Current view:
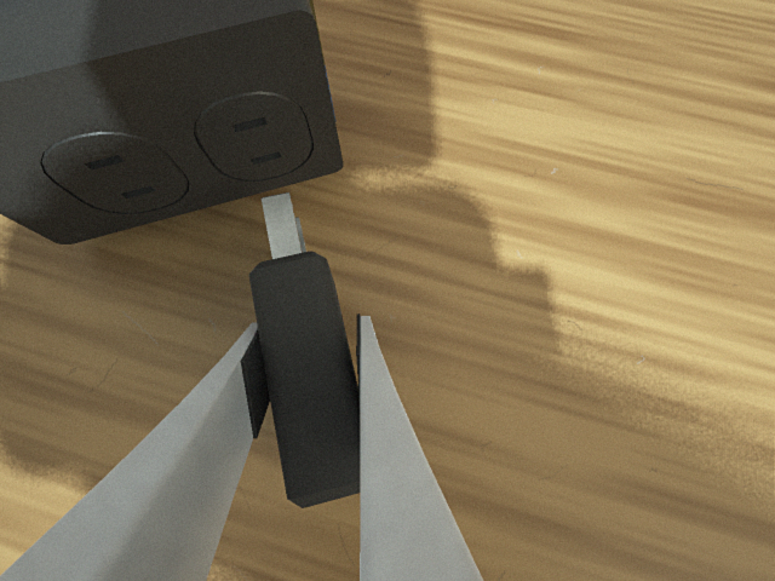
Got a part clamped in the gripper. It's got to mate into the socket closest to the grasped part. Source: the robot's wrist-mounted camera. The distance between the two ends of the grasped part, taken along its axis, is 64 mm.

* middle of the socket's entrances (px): (258, 142)
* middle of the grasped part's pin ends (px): (281, 208)
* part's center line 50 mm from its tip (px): (324, 419)
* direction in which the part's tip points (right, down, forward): [-0.24, -0.93, 0.26]
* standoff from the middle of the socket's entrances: 14.4 mm
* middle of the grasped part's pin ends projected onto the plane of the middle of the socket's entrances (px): (268, 158)
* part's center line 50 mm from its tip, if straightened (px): (335, 416)
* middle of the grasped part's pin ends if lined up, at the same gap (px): (271, 195)

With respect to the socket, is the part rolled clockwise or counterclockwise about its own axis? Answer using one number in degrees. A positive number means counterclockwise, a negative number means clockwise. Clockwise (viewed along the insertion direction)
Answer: -2

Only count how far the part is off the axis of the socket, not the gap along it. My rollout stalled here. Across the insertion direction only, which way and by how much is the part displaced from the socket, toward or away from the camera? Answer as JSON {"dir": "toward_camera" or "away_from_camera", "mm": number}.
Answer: {"dir": "away_from_camera", "mm": 6.6}

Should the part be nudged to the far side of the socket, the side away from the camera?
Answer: No

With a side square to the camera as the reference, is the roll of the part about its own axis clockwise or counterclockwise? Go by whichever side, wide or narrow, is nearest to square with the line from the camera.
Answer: counterclockwise

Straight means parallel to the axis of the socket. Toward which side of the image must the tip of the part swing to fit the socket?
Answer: Left

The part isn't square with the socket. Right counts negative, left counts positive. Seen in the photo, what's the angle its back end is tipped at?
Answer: 3°

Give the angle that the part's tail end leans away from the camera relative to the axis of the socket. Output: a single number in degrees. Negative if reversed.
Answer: 1

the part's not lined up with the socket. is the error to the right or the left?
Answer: to the right

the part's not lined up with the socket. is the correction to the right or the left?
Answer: to the left
